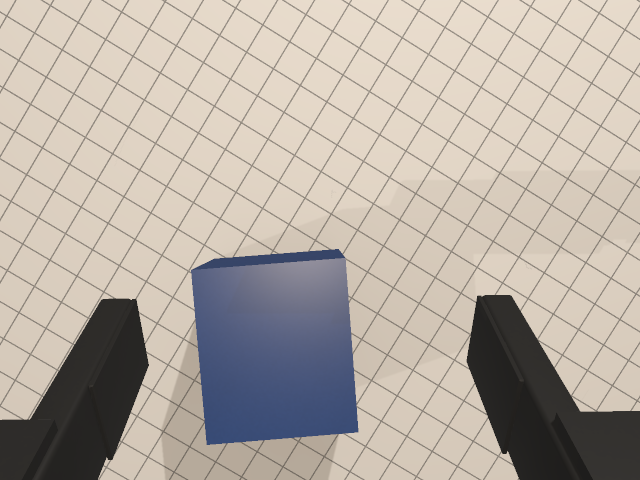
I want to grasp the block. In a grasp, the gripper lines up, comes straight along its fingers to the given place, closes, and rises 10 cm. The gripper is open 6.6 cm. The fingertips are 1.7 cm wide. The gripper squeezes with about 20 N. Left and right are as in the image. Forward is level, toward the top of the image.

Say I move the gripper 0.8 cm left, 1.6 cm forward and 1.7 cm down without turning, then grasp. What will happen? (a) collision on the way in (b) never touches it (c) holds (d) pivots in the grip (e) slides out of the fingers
e
